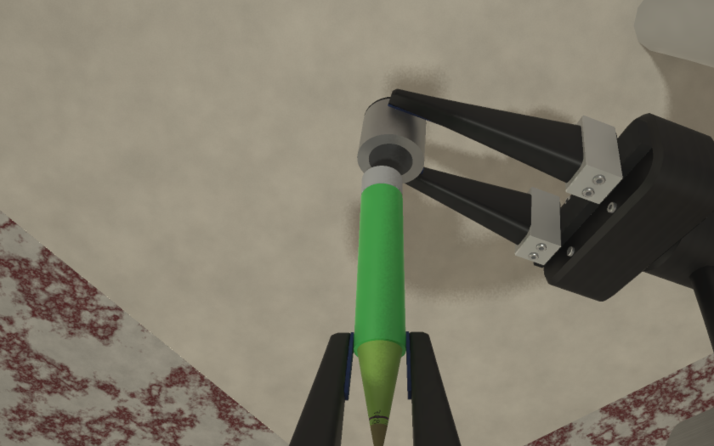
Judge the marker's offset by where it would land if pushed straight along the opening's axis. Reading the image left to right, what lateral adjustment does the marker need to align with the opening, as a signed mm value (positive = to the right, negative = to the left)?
+2.9 mm
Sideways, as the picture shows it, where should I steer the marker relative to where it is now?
Further right
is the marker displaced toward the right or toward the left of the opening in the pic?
toward the left
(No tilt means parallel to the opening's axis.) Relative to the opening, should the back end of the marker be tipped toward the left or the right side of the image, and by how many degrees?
Toward the left side, 4 degrees
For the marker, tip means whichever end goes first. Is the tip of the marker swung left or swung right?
It's swung left.
